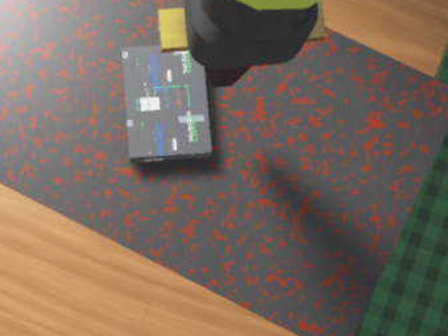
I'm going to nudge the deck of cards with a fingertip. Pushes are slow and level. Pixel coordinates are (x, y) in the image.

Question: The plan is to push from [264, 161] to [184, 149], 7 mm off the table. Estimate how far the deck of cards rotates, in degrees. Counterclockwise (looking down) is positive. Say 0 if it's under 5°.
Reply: -23
